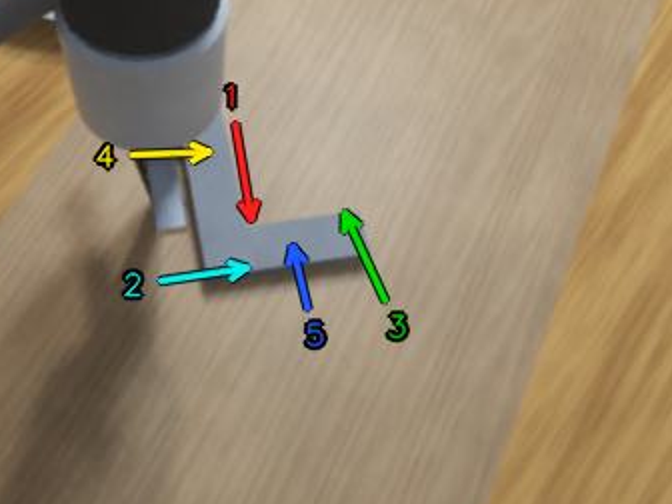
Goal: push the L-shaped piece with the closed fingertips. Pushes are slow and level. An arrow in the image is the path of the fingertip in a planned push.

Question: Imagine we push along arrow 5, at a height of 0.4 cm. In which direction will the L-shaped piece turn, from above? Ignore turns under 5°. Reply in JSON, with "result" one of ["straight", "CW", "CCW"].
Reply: {"result": "CCW"}
